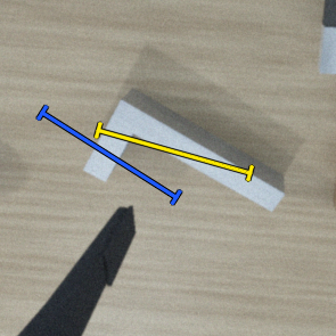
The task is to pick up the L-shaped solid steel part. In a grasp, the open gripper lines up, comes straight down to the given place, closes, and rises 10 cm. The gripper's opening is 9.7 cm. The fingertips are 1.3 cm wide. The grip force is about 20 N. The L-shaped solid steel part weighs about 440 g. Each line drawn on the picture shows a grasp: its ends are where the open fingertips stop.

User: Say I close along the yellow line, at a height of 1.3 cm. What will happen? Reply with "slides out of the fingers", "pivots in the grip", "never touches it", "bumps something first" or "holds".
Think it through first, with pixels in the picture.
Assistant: Open fingertips: [98, 130] and [250, 173]
Way in: a finger hits the L-shaped solid steel part at [252, 174].
Answer: bumps something first
